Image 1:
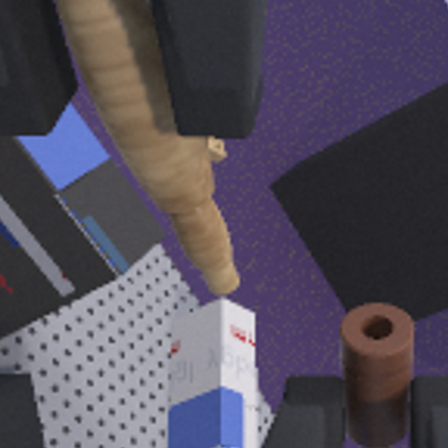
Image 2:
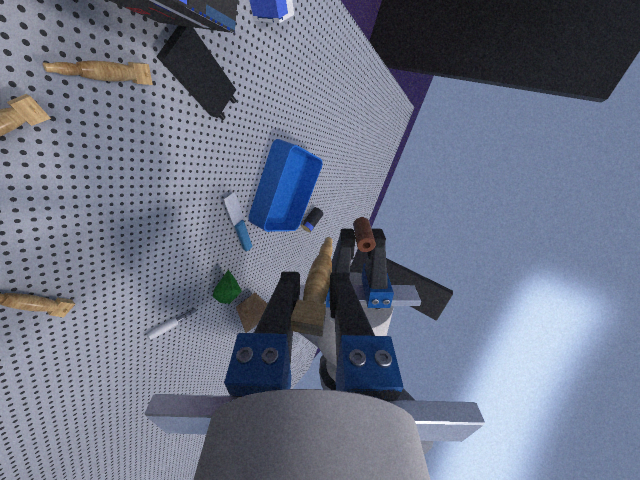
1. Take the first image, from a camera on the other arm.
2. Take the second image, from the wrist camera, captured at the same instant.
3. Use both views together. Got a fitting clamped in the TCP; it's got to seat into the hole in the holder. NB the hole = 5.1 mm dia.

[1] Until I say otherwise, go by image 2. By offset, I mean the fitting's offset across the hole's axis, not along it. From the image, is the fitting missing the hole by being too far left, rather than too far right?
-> Yes
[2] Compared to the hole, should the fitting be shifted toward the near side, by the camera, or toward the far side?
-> Toward the far side, 10.8 mm.
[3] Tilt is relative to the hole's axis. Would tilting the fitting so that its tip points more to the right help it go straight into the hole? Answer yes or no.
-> no
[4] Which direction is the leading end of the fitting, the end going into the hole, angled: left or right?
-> right
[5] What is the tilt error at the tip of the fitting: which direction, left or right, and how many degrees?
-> Right, 10°
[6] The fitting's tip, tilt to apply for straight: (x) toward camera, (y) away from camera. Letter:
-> x
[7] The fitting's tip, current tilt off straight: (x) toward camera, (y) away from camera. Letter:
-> y
